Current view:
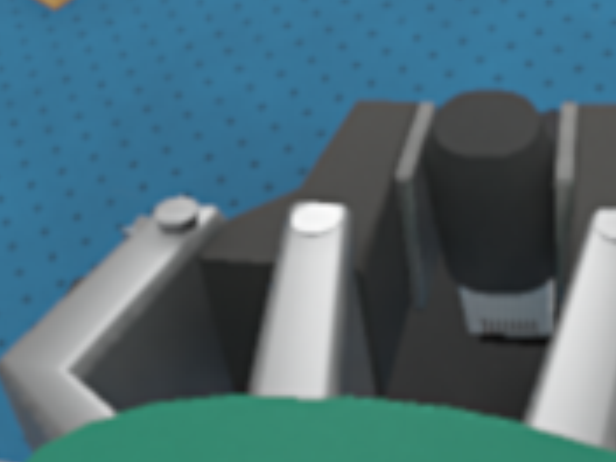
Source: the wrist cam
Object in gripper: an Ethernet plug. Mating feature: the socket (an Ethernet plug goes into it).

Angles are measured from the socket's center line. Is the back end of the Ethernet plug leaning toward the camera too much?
Yes
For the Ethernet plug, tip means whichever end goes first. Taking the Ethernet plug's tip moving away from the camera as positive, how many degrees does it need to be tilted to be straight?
-4°
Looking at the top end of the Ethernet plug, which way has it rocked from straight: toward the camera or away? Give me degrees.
Toward the camera, 4°
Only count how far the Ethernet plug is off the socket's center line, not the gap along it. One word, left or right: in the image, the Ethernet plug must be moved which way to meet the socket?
right
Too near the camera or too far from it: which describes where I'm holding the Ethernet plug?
Too near the camera.
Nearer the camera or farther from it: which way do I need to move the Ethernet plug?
Farther from it.
